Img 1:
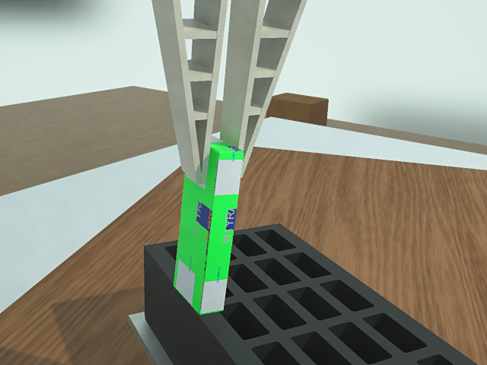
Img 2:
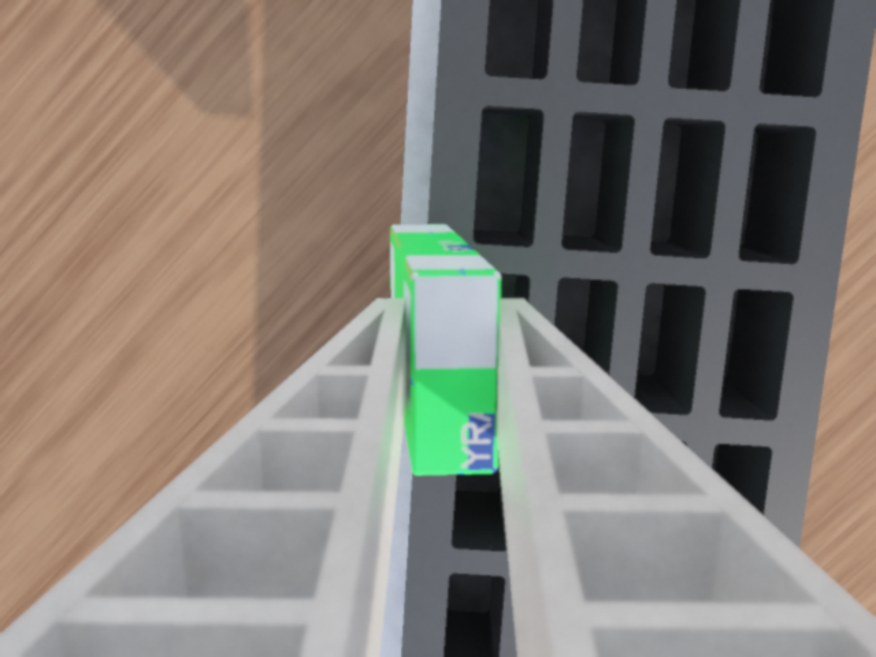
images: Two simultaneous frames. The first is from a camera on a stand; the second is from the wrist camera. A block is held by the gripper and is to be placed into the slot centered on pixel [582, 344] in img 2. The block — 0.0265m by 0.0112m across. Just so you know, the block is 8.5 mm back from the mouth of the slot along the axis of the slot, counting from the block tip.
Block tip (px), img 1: (197, 298)
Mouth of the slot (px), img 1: (278, 310)
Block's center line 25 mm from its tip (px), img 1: (203, 244)
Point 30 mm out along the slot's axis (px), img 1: (283, 249)
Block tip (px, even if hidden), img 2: (419, 291)
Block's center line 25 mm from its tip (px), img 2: (429, 314)
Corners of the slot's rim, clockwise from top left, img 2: (558, 276), (619, 280), (605, 410), (546, 406)
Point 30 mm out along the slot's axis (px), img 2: (606, 379)
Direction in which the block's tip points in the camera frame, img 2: [-0.09, -0.20, 0.98]
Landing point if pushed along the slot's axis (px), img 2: (420, 285)
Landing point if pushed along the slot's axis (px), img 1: (197, 316)

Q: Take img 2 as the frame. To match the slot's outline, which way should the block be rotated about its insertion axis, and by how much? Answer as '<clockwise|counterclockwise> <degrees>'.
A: clockwise 3

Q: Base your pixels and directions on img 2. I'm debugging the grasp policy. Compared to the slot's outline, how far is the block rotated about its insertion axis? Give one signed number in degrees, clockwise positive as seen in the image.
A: -3°

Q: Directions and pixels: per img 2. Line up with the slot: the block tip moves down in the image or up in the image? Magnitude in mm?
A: 12.5 mm down

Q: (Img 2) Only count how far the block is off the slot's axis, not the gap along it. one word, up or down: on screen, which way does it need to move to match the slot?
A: down

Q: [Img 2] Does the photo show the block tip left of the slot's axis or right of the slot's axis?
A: Left

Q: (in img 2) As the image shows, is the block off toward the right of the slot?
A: No

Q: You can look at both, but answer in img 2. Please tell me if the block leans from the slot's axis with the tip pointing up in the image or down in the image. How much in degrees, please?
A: 0°

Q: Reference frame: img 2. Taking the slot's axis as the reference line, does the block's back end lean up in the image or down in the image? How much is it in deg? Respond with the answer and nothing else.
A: 0°
